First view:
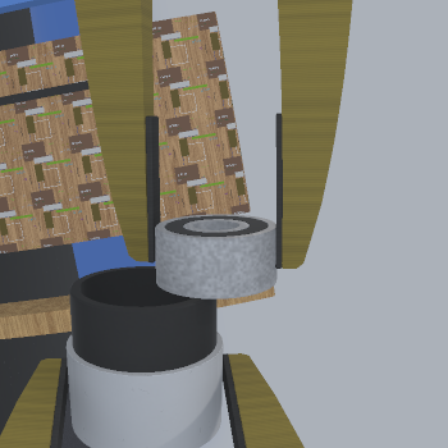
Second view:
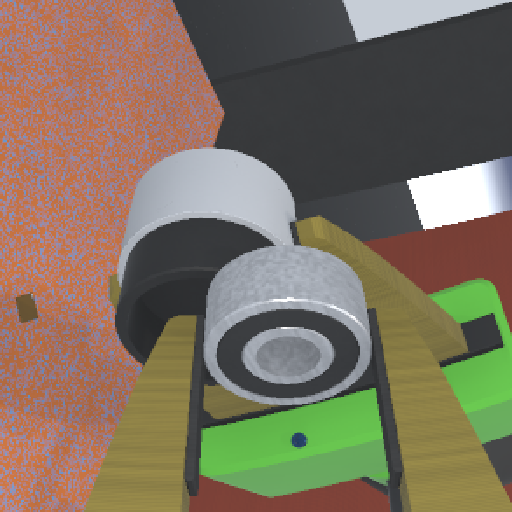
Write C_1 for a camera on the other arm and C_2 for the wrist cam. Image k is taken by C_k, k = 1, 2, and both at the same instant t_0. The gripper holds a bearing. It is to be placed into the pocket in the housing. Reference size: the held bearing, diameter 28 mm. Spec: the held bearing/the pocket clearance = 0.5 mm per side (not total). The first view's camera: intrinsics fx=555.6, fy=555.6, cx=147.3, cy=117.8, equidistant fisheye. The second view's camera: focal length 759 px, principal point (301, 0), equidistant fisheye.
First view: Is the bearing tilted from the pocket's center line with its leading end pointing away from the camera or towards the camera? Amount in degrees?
0 degrees

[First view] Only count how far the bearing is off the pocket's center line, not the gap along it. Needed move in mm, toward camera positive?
3.3 mm

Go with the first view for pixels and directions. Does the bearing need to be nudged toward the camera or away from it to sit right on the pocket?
Toward it

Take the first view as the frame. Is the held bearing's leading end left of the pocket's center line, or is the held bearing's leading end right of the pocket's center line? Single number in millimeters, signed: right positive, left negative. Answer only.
16.8

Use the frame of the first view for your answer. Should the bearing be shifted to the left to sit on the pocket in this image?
Yes
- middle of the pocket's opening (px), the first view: (143, 285)
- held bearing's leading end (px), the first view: (216, 279)
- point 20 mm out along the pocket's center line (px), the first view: (141, 199)
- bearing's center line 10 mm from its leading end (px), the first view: (216, 237)
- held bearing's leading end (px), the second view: (285, 303)
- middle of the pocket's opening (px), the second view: (204, 332)
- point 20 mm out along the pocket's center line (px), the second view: (198, 417)
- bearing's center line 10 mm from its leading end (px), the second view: (287, 344)
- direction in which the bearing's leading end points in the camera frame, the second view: [-0.05, -0.39, 0.92]
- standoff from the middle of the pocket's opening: 0.1 mm
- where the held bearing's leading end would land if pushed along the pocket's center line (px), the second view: (285, 302)
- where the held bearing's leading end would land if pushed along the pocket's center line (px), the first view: (216, 280)

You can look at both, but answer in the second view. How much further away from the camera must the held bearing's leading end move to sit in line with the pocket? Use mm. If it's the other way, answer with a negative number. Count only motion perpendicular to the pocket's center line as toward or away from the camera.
8.8

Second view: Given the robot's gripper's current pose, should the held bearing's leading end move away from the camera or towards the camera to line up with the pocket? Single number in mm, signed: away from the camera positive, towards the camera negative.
8.8
